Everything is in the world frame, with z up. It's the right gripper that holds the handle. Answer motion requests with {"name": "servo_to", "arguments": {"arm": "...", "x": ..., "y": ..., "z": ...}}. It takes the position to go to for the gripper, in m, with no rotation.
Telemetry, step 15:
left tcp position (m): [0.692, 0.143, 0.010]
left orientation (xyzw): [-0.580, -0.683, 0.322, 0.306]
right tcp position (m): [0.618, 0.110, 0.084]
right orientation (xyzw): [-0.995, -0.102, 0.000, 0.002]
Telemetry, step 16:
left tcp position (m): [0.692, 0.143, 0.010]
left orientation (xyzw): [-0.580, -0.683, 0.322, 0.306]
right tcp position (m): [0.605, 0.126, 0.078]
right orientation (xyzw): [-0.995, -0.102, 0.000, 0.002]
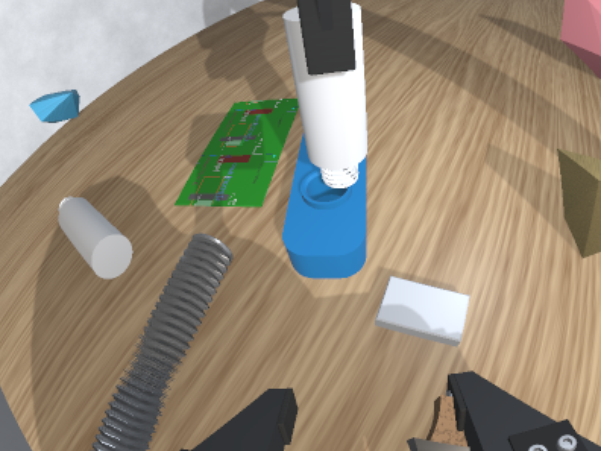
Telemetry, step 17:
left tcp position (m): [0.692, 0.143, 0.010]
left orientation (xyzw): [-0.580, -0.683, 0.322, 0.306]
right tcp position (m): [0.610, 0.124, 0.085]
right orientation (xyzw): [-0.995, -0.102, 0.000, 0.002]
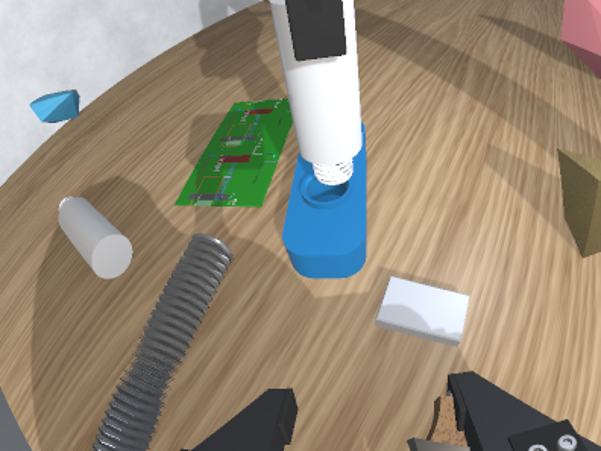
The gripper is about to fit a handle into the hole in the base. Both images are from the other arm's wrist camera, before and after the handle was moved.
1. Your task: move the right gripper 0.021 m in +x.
{"name": "servo_to", "arguments": {"arm": "right", "x": 0.631, "y": 0.124, "z": 0.085}}
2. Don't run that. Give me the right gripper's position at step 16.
[0.605, 0.126, 0.078]
